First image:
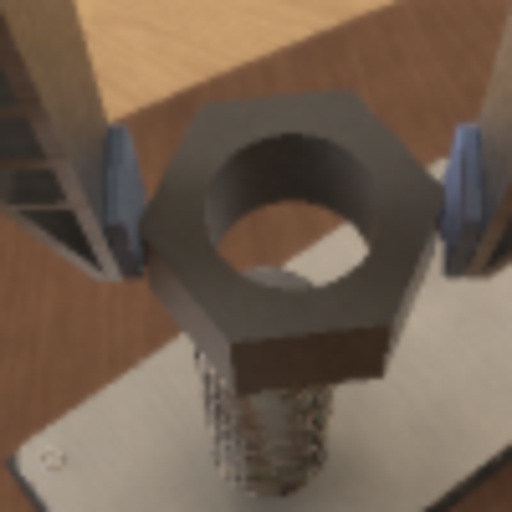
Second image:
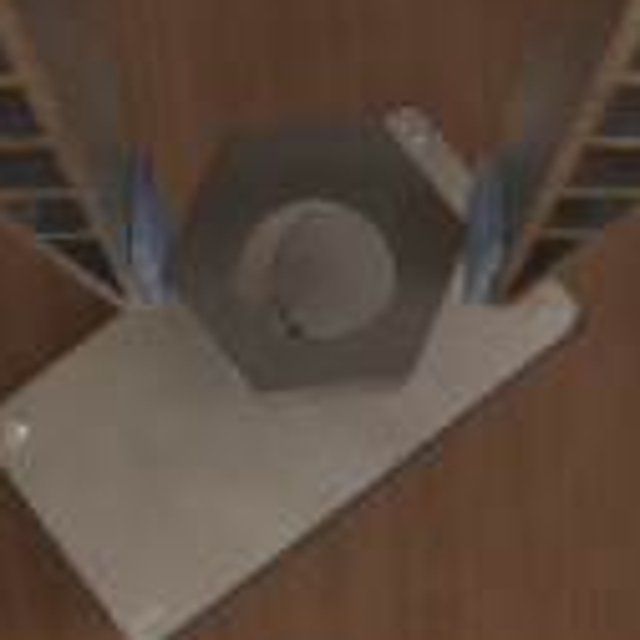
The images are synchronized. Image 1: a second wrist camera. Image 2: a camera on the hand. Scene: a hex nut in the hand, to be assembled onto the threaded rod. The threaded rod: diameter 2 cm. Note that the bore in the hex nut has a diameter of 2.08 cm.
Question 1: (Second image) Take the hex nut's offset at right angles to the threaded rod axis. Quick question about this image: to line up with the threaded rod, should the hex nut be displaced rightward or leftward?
It should be displaced rightward.
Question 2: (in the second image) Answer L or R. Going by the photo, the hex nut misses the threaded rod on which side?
L
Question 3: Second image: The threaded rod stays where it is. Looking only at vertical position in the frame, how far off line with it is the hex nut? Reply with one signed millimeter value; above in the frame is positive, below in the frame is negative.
-3 mm
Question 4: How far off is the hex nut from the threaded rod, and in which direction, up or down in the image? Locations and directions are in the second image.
3 mm down
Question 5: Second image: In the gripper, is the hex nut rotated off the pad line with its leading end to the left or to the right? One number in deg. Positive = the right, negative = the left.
0
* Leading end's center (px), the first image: x=292, y=272
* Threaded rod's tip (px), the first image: x=265, y=328
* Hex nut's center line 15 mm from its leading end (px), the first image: x=293, y=217
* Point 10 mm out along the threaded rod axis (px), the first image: x=264, y=297
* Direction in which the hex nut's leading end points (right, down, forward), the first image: [0.02, 0.38, 0.92]
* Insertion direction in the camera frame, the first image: [0.02, 0.38, 0.92]
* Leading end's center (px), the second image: x=315, y=278
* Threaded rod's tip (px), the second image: x=341, y=269
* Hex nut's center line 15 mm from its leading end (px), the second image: x=316, y=253
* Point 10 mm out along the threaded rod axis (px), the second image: x=343, y=254
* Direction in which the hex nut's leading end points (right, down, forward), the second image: [0.02, 0.11, 0.99]
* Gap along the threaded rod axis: 10 mm
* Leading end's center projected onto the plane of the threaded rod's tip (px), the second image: x=315, y=293
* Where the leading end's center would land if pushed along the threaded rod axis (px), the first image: x=292, y=306
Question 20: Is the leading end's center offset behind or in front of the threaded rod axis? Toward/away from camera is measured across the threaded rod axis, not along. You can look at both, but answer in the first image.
Behind
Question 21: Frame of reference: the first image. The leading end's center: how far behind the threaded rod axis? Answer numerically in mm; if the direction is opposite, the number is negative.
3
